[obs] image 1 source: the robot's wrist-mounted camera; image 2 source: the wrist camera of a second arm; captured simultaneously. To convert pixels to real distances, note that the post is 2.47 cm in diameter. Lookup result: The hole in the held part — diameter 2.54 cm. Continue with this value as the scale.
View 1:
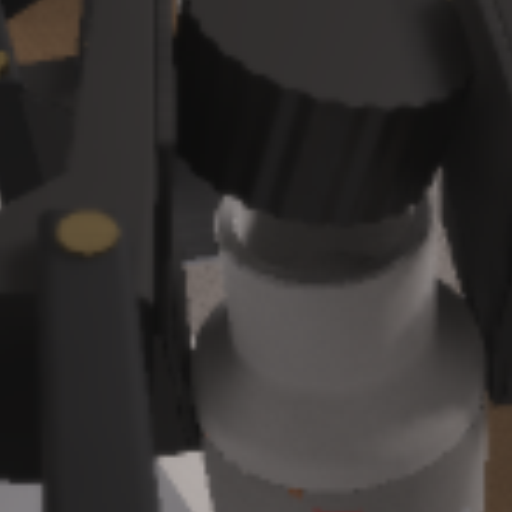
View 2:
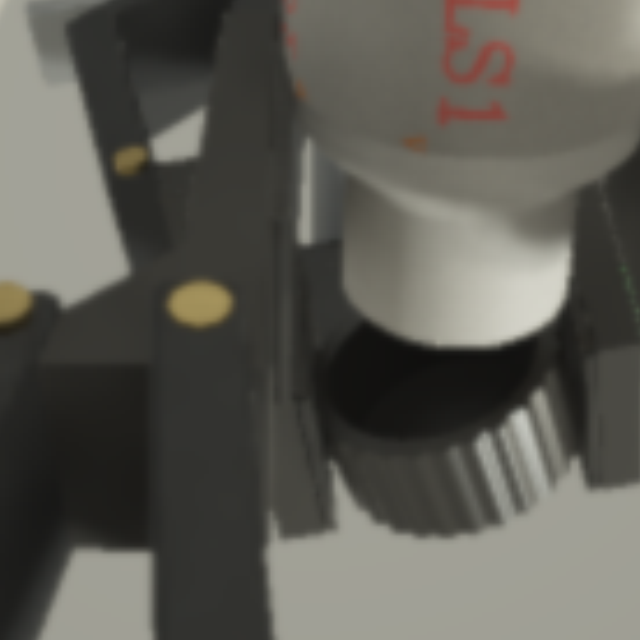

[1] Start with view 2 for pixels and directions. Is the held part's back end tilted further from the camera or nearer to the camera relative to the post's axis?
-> Further
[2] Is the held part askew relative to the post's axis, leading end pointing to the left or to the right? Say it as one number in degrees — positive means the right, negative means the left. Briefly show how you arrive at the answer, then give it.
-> Leading end at (430, 359)
10 mm back along its center line: (451, 416)
If it were straight, that would be at (425, 422)
The difference has a component of 25.7 px to the right
At about 8.29 px/mm, that's 25.7 / 8.29 = 3.1 mm
Its back end leans asin(3.1 / 10) = 18° that way, so its leading end points to the left
Final answer: -18
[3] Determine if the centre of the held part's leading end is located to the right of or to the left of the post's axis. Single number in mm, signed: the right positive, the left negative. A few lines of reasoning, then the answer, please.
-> Leading end at (430, 359), post at (453, 279)
Gap along the axis ≈ 12.3 mm
Pushed straight on, it lands at (437, 274)
Its miss has a component of 17.0 px to the left
Scale that way ≈ 9.03 px/mm
Offset = 17.0 / 9.03 = 1.9 mm
Final answer: -1.9
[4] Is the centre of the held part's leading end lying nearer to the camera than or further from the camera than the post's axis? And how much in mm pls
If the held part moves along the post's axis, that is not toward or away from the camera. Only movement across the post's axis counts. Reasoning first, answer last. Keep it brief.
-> Leading end at (430, 359), post at (453, 279)
Gap along the axis ≈ 12.3 mm
Pushed straight on, it lands at (437, 274)
Its miss has a component of 3.3 px further from the camera
Scale that way ≈ 5.27 px/mm
Offset = 3.3 / 5.27 = 0.6 mm
Final answer: Further, 0.6 mm
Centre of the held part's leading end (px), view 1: (299, 130)
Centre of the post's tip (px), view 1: (323, 211)
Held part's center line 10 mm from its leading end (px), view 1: (322, 53)
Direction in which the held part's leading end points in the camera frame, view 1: [-0.17, 0.79, 0.59]
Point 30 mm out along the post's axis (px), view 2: (436, 472)
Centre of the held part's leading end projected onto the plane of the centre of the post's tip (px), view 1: (308, 218)
